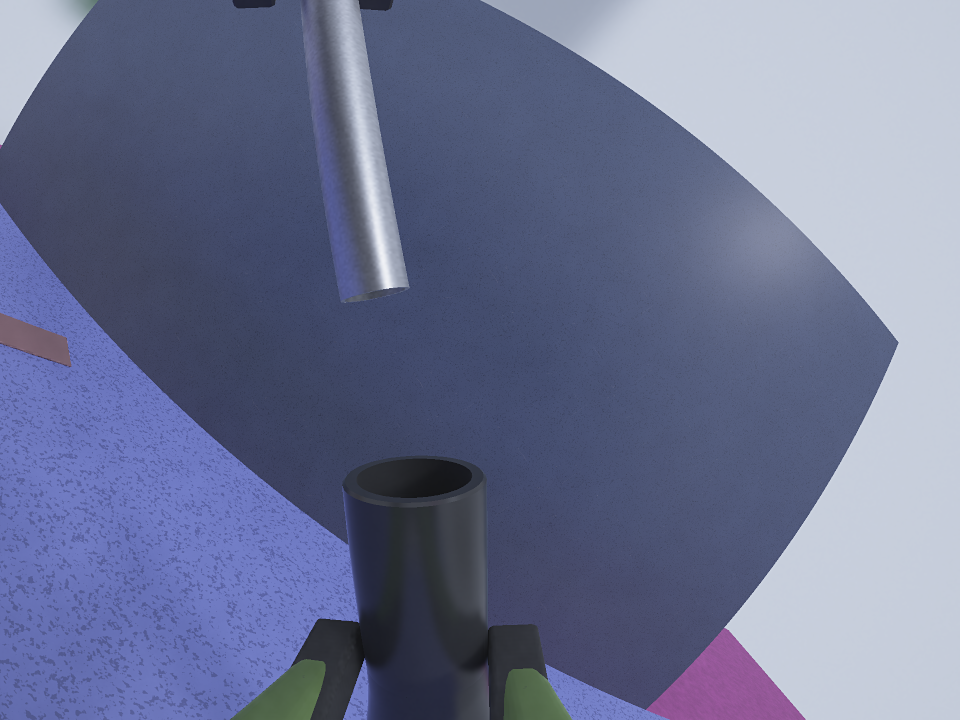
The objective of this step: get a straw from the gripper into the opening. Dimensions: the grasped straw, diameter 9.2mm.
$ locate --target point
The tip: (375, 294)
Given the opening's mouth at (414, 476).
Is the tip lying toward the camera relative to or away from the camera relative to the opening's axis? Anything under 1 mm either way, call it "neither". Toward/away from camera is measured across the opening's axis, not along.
away
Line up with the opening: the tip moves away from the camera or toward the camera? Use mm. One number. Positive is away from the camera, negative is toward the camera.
-3.9
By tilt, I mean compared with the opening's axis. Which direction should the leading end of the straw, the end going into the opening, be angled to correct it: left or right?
left
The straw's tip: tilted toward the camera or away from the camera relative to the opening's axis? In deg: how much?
toward, 4°
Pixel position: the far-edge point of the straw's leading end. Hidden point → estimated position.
(376, 298)
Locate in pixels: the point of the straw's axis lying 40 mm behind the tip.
(334, 42)
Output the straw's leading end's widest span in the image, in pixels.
70 px
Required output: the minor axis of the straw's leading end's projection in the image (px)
8 px
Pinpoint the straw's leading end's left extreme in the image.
(340, 302)
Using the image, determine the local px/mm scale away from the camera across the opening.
2.6
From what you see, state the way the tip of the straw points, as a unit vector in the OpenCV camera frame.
[0.20, 0.98, 0.04]
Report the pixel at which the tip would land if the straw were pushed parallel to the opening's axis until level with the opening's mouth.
(382, 468)
